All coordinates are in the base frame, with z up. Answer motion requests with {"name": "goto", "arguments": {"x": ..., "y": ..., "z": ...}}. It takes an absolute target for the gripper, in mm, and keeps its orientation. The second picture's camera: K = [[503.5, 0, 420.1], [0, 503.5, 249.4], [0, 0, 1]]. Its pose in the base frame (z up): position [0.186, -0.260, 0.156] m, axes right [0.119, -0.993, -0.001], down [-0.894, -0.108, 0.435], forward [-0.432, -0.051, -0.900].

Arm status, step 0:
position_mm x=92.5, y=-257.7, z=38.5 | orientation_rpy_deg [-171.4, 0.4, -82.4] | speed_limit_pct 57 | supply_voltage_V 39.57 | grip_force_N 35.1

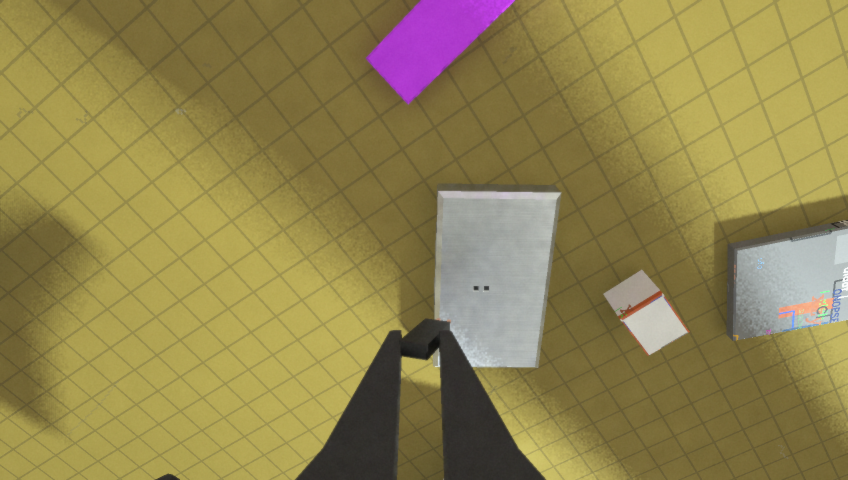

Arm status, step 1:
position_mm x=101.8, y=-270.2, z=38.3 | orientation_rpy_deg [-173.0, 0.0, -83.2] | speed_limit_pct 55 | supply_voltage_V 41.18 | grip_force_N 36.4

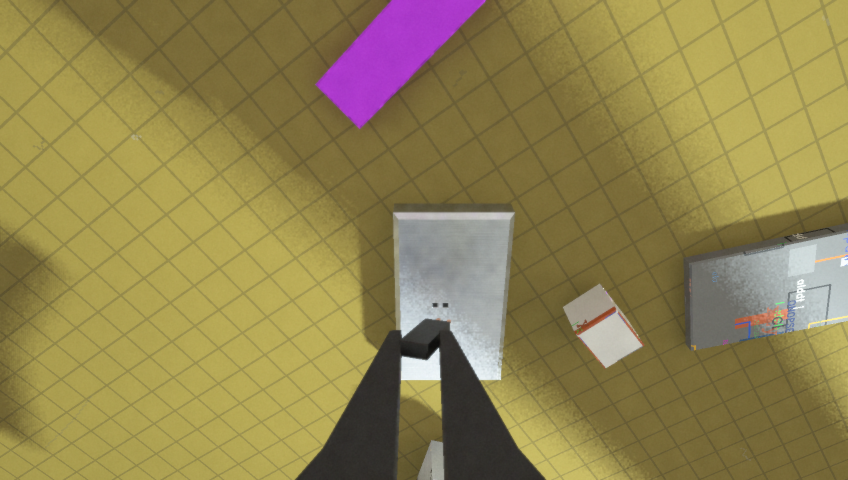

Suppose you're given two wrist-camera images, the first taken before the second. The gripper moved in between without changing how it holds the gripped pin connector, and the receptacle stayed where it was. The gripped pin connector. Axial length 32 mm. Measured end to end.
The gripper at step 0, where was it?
x=92.5, y=-257.7, z=38.5
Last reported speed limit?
55%
